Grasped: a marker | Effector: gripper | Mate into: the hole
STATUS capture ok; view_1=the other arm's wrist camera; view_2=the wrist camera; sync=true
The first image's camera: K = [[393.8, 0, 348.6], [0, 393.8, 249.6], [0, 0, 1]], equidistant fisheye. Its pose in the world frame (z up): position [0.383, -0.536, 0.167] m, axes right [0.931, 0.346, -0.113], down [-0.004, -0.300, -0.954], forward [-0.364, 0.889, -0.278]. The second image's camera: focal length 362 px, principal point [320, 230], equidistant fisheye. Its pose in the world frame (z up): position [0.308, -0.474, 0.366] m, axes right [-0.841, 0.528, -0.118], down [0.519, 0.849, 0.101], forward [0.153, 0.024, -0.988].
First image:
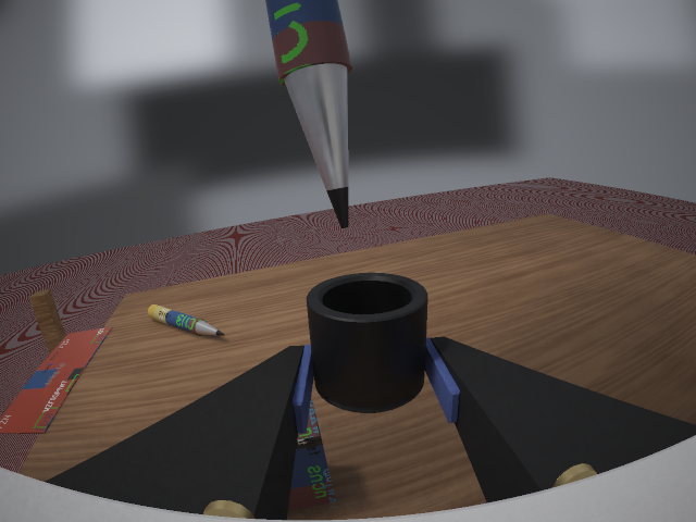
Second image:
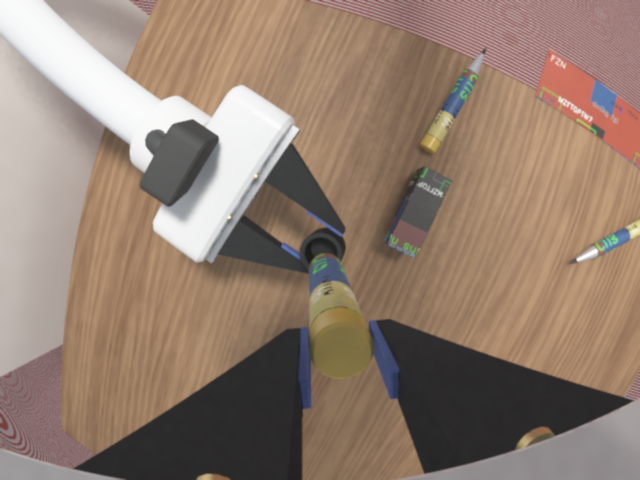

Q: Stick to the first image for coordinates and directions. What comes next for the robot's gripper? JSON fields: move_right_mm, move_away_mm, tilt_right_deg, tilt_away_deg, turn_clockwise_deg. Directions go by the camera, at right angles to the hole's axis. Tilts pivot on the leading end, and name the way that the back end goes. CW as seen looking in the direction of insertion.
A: {"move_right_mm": 4.4, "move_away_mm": -1.8, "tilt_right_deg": 8, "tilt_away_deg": -8, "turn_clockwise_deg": 0}
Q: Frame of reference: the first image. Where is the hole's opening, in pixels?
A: [366, 292]
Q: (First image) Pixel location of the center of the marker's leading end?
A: [344, 227]
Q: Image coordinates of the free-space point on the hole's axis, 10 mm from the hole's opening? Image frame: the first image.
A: [365, 252]
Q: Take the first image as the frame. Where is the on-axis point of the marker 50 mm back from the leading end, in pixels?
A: [306, 24]
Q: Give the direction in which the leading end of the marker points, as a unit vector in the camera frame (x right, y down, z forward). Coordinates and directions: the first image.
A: [0.19, 0.97, 0.15]
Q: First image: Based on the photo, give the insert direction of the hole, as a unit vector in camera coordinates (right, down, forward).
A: [0.05, 0.96, 0.29]
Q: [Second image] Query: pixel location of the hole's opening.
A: [320, 254]
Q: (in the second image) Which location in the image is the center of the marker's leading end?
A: [323, 255]
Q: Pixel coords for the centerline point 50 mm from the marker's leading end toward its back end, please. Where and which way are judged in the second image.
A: [327, 276]
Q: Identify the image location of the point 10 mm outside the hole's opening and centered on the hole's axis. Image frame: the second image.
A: [318, 257]
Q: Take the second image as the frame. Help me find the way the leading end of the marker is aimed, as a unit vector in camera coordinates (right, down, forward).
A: [-0.03, -0.12, 0.99]
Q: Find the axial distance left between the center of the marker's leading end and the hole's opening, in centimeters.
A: 1.56 cm
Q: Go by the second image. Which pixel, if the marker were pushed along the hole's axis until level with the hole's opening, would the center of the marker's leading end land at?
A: [326, 250]
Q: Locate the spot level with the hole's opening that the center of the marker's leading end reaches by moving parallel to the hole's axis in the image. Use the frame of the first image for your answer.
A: [348, 290]
